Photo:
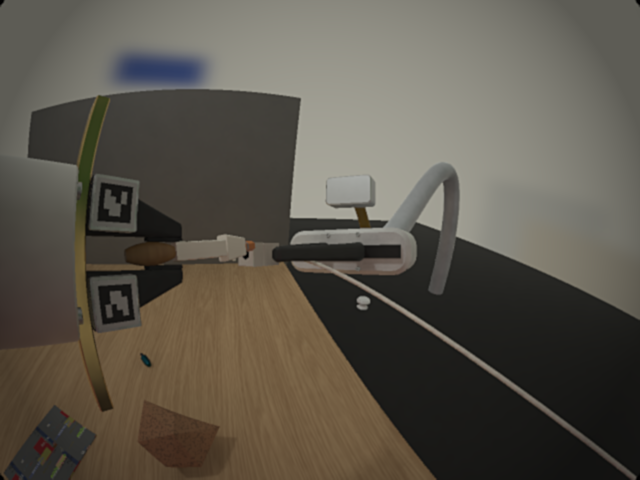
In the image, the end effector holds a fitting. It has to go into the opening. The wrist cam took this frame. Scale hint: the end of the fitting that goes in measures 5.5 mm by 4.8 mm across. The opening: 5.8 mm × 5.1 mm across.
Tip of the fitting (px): [252, 245]
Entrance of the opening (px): [245, 254]
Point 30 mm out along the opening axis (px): [202, 255]
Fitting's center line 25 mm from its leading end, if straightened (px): [215, 245]
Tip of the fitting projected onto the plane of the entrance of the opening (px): [254, 245]
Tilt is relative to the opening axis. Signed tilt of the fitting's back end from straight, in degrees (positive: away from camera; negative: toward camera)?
+3°
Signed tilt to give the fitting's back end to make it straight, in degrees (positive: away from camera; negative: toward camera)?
-3°
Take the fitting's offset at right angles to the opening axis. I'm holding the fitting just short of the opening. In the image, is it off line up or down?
up
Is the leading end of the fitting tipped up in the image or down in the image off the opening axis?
Up
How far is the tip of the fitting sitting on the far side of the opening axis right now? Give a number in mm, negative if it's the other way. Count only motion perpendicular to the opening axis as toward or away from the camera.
-8
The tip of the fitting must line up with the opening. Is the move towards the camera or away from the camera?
Away
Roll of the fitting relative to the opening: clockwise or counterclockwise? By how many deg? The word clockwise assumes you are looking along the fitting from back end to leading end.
Can't tell exactly from this view: probably between 10° clockwise and 26° counterclockwise. A closer look or another angle would help.
